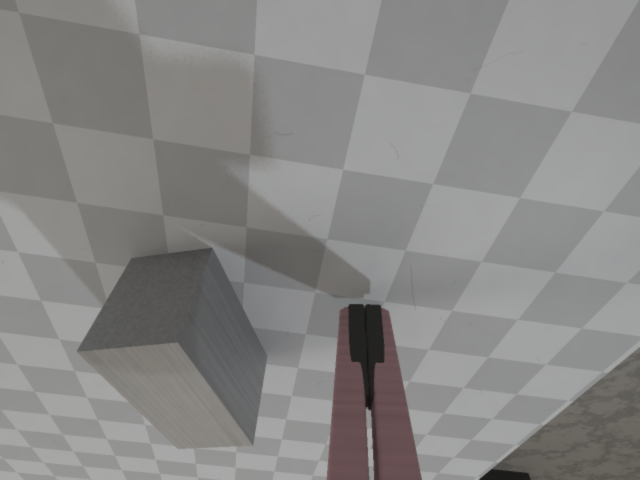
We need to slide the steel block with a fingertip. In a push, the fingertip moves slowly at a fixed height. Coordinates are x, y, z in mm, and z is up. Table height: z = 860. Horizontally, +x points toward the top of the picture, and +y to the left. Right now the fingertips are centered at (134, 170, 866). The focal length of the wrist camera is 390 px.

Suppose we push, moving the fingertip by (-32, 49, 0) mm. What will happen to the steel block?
It slides, and turns clockwise by about 35° (seen from above).

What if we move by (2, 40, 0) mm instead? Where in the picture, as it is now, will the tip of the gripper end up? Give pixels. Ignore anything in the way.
(238, 303)

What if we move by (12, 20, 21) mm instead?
(295, 345)
